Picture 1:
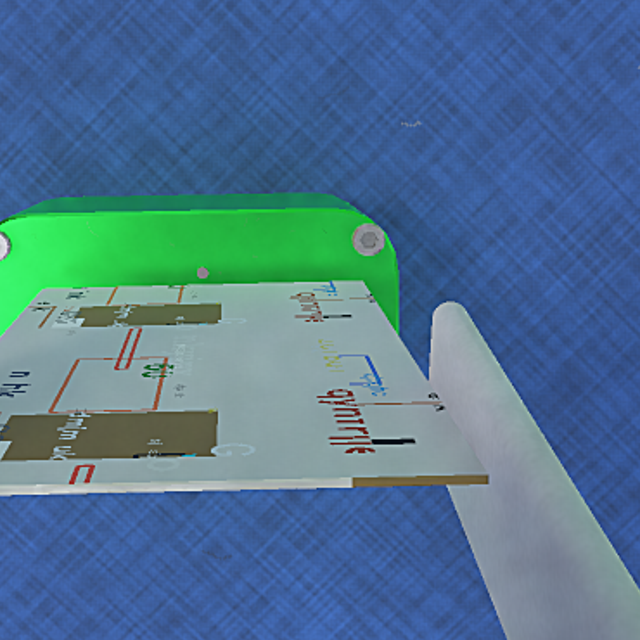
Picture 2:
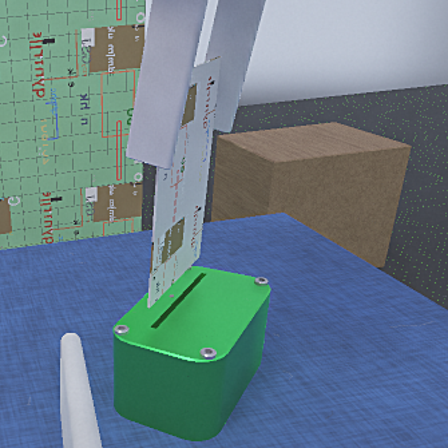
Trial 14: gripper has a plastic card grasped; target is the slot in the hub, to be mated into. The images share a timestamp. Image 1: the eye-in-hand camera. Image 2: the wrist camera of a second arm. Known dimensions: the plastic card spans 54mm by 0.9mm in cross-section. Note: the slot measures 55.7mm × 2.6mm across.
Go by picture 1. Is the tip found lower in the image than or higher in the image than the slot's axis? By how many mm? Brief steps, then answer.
Tip at (202, 286), slot at (203, 295)
Gap along the axis ≈ 7.8 mm
Pushed straight in, it lands at (203, 279)
Its miss has a component of 16.0 px up in the image
Scale that way ≈ 5.59 px/mm
Offset = 16.0 / 5.59 = 2.9 mm
Final answer: higher, 2.9 mm
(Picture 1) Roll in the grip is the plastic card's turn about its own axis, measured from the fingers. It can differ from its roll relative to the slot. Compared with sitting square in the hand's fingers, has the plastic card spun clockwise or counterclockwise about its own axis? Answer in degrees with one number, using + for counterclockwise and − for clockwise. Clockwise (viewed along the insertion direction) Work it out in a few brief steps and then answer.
Across its tip, its midline runs from (51, 290) to (354, 283)
Square in the fingers, that would run from (51, 286) to (354, 287)
So it's rolled about 1° counterclockwise
Final answer: 1
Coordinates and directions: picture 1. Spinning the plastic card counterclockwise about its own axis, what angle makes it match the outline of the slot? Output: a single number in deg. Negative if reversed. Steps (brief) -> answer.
Across its tip, its midline runs from (51, 290) to (354, 283)
Matched to the slot, that would run from (51, 289) to (354, 284)
So it's rolled about 0°
Final answer: 0
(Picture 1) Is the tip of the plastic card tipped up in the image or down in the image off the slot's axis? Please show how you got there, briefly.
Tip at (202, 286)
50 mm back along its center line: (191, 370)
If it were straight, that would be at (192, 354)
The difference has a component of 15.6 px down in the image
At about 8.09 px/mm, that's 15.6 / 8.09 = 1.9 mm
Its tail end leans asin(1.9 / 50) = 2° that way, so its tip points up in the image
Final answer: up
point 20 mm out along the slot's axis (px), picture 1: (200, 317)
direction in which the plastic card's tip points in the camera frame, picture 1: [0.00, -0.16, 0.99]
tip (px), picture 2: (175, 280)
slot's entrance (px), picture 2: (180, 298)
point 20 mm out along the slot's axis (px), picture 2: (182, 255)
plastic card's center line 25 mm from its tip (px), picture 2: (180, 226)
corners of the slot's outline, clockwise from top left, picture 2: (201, 272), (207, 273), (156, 328), (150, 327)
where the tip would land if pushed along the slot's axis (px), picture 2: (174, 296)
